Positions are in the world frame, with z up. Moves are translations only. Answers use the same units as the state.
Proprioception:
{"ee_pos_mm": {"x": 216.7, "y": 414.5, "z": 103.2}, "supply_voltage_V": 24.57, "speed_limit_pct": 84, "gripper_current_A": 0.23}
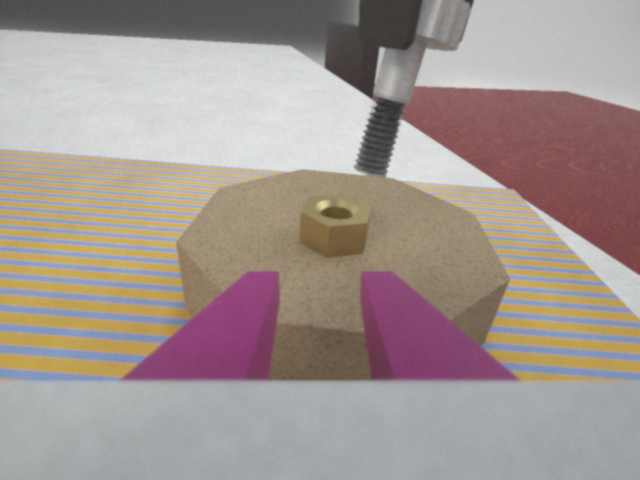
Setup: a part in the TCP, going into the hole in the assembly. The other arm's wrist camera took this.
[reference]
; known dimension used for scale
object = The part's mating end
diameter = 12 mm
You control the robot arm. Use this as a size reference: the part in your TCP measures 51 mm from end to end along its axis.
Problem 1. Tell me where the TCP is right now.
{"x": 216.7, "y": 414.5, "z": 103.2}
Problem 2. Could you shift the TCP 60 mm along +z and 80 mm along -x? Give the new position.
{"x": 136.7, "y": 414.5, "z": 163.2}
